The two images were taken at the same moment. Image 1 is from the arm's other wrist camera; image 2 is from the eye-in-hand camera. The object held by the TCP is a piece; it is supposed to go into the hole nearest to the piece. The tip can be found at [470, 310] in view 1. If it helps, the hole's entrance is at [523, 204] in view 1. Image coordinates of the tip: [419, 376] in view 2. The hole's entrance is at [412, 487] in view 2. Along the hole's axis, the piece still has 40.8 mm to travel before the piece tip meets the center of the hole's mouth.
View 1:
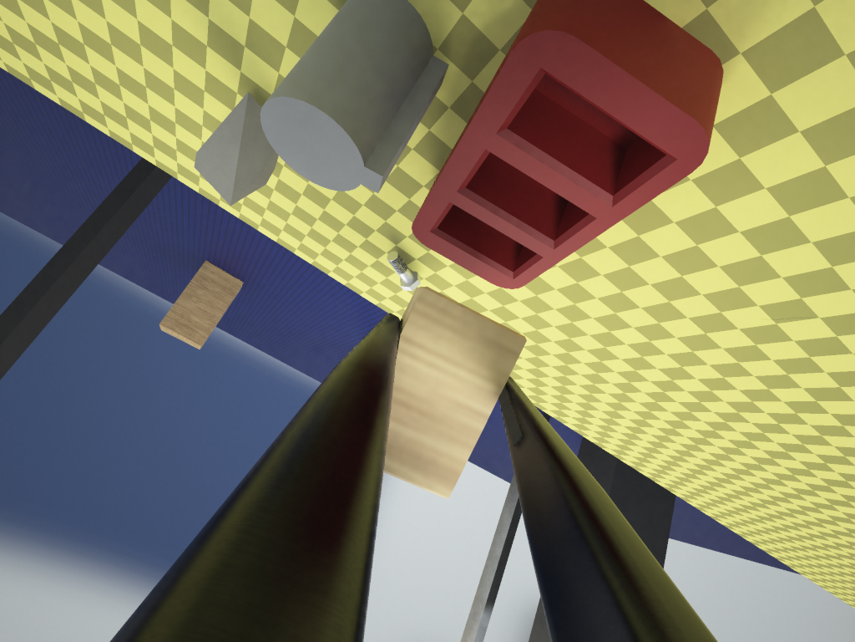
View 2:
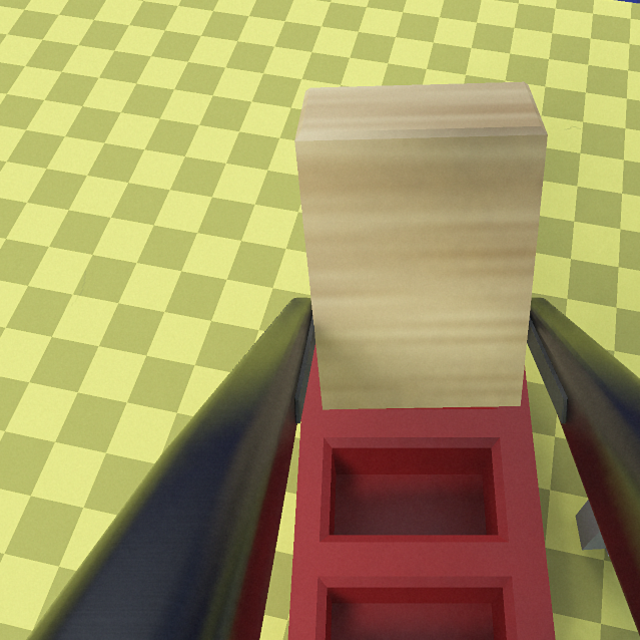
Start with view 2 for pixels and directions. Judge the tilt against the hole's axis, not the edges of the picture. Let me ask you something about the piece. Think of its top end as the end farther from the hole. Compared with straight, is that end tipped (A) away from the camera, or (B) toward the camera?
A

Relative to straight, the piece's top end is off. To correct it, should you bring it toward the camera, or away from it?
toward

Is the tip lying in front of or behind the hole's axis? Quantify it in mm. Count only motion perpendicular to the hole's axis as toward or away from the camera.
10 mm behind

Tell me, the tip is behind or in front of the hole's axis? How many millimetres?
10 mm behind

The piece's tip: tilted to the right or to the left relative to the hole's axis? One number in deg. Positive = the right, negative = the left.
5

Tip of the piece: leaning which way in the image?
Right
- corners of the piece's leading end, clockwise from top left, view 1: [420, 286], [427, 286], [524, 336], [507, 331]
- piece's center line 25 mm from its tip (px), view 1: [437, 378]
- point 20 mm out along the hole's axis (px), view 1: [504, 249]
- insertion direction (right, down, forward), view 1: [0.38, -0.84, 0.38]
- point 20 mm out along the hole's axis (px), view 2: [416, 460]
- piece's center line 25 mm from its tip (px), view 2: [419, 275]
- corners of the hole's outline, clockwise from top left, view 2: [331, 445], [492, 445], [499, 533], [328, 533]
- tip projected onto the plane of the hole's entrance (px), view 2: [412, 446]
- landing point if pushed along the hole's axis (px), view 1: [509, 218]
